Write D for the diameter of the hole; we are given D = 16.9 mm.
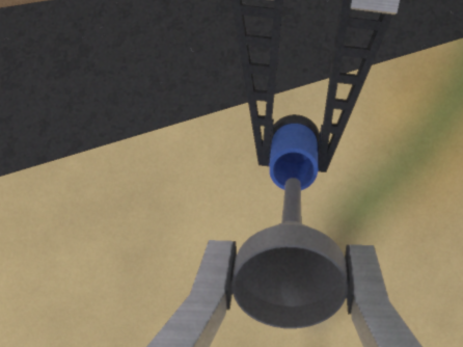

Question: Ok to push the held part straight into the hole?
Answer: No. Move the held part 3.4 mm toward the viewer. Then push it straight in.
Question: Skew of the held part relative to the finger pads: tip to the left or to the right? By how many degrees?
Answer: 0 degrees
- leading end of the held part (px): (293, 184)
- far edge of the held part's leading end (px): (292, 191)
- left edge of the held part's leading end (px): (285, 184)
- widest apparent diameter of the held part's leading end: 15 px
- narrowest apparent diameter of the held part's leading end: 13 px
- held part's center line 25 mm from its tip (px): (291, 221)
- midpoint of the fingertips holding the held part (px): (290, 253)
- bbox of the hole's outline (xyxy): [273, 152, 314, 188]
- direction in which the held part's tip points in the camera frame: [0.04, -0.68, 0.73]
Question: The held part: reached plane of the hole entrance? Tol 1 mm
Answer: no
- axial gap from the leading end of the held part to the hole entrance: 5.1 mm
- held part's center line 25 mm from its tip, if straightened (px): (291, 221)
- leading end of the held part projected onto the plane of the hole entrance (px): (293, 178)
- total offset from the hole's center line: 3.4 mm
